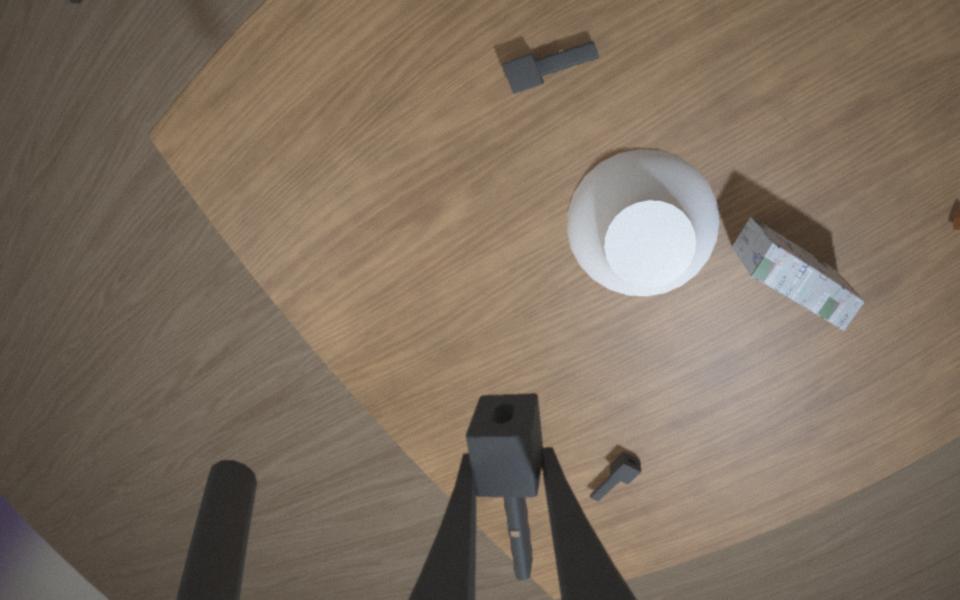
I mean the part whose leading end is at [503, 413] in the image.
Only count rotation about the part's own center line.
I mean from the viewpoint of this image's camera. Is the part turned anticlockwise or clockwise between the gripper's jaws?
Clockwise
